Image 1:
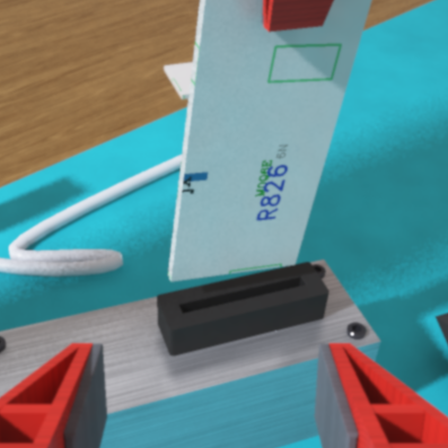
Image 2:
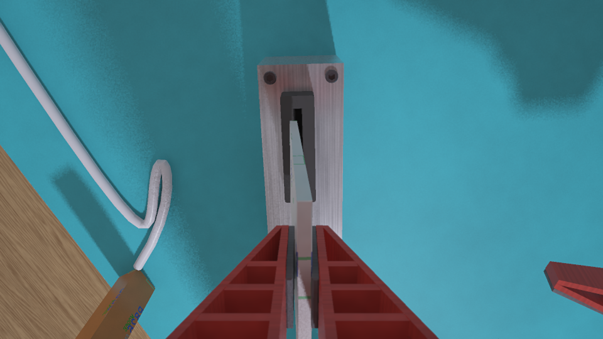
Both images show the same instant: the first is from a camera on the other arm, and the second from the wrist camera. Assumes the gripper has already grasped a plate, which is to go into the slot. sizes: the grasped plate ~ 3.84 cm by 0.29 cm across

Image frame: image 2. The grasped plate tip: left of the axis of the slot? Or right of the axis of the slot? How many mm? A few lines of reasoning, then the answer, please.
Tip at [293, 164], slot at [298, 151]
Gap along the axis ≈ 8.6 mm
Pushed straight in, it lands at [294, 158]
Its miss has a component of 4.5 px left
Scale that way ≈ 2.22 px/mm
Offset = 4.5 / 2.22 = 2.0 mm
=> 2.0 mm left

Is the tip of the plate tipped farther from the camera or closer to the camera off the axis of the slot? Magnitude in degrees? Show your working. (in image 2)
If it were straight, the plate would be seen about 20° from end-on
It's seen about 15° from end-on
Its rear end leans 20 - 15 = 5° closer to the camera, so its tip points farther from the camera
=> 5° farther

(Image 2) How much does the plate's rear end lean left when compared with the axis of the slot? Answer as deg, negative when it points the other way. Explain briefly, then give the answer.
Tip at [293, 164]
50 mm back along its center line: [297, 207]
If it were straight, that would be at [290, 219]
The difference has a component of 6.4 px right
At about 3.21 px/mm, that's 6.4 / 3.21 = 2.0 mm
Its rear end leans asin(2.0 / 50) = 2° that way, so its tip points left
=> -2

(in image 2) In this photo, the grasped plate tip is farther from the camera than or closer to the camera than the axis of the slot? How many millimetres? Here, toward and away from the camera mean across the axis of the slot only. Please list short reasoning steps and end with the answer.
Image 2: tip at [293, 164], slot at [298, 151]
Image 1: tip at [233, 269], slot at [243, 293]
Let g be the gap along the axis, d the offset away from image 2's camera, and s the offset to the right in image 2
s ≈ -2.0 mm
In image 2 it looks 5.7 mm out along the axis: 0.31 g + 0.95 d + 0.02 s = 5.7
In image 1 it looks 6.6 mm out along the axis: 0.71 g - 0.25 d - 0.66 s = 6.6
Solving: g = 8.6 mm, d = 3.2 mm
=> 3.2 mm farther
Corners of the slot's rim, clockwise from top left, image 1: [179, 303], [300, 276], [306, 284], [183, 312]
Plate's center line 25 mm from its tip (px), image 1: [246, 202]
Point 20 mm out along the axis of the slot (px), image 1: [248, 243]
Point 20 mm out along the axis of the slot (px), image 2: [298, 167]
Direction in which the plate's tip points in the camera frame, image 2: [-0.04, -0.28, 0.96]
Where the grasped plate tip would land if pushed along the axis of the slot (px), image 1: [231, 290]

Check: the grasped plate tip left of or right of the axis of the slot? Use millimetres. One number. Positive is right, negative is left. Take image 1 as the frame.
-3.7

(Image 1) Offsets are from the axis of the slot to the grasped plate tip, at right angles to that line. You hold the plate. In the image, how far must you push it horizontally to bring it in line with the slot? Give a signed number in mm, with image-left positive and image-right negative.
-3.7 mm
